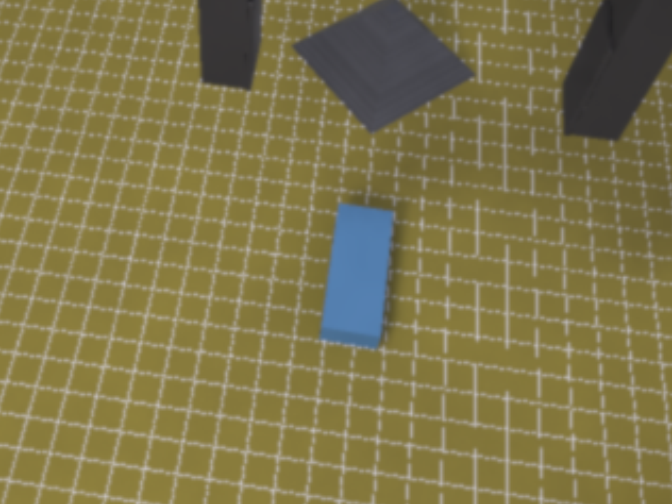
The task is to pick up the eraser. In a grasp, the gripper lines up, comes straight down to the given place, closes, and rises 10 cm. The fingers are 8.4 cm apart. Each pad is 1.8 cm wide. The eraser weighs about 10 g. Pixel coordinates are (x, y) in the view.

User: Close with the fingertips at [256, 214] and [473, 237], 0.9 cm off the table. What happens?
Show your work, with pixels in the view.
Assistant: Way in: clear.
The fingers overlap it by 0.3 cm from their tips.
Width at the pads: 2.1 cm
Once gripped, the pads press on it head-on.
Weight: about 10 g
Center of mass: [357, 274], 2.0 cm horizontally from the middle of where it's gripped
The pads can hold that.
Answer: It's held firmly, and lifts cleanly.
